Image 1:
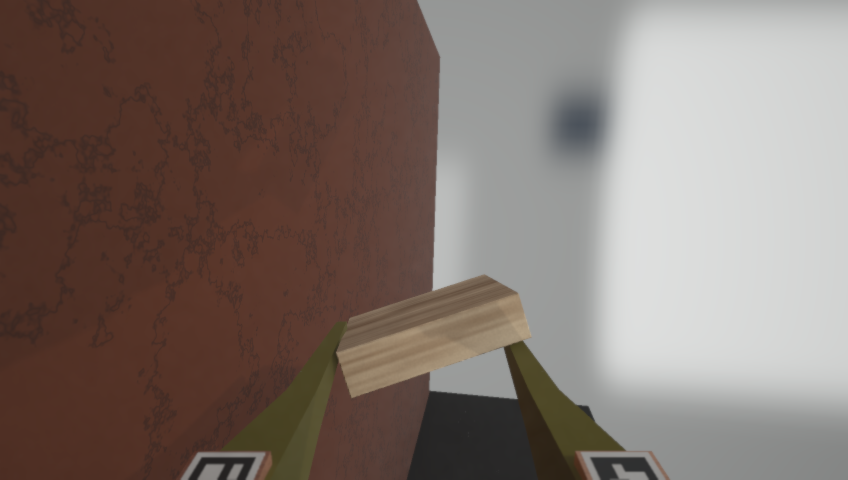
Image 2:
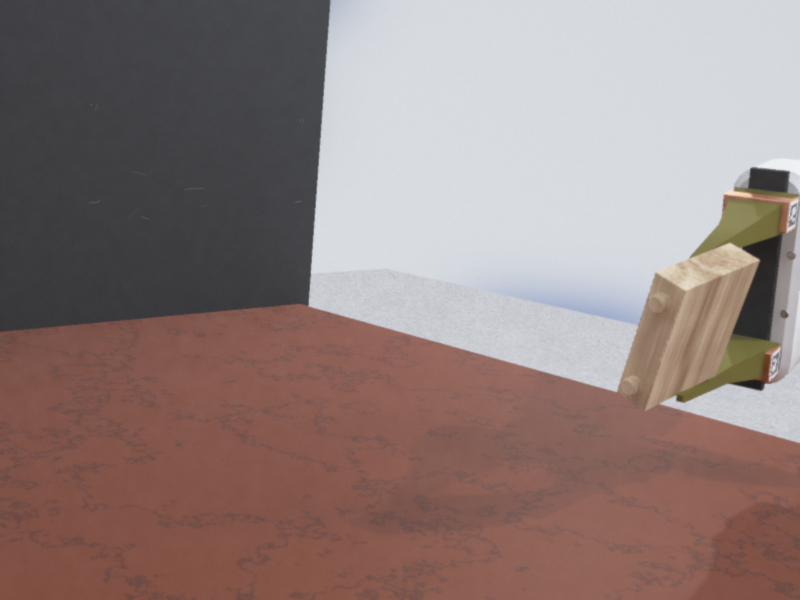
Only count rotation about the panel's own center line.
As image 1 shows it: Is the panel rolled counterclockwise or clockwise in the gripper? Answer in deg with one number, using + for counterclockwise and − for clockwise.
+17.3
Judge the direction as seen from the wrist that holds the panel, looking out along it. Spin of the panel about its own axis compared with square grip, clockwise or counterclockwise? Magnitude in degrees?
17.3° counterclockwise
